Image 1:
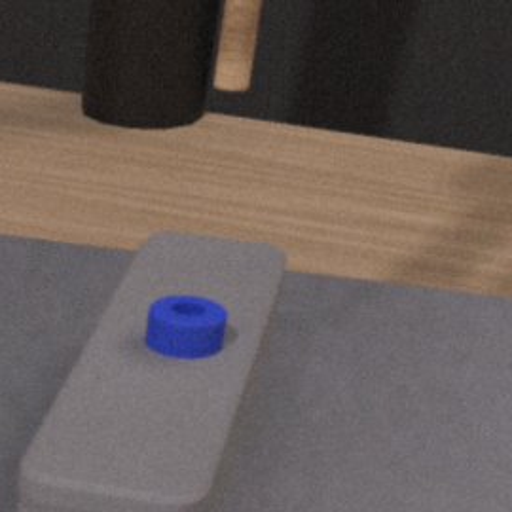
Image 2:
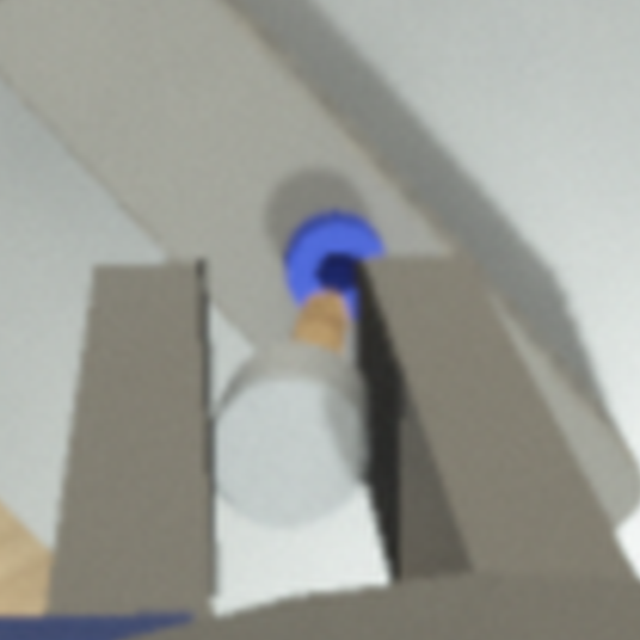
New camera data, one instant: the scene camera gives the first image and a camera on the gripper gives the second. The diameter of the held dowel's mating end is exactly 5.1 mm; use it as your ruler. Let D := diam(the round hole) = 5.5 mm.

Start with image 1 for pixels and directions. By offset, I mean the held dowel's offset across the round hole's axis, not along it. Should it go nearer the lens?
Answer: Yes
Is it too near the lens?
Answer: No
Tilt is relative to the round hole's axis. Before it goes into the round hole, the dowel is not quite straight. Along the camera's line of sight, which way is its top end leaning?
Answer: Away from the camera
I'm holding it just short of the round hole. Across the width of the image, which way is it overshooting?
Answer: To the right.
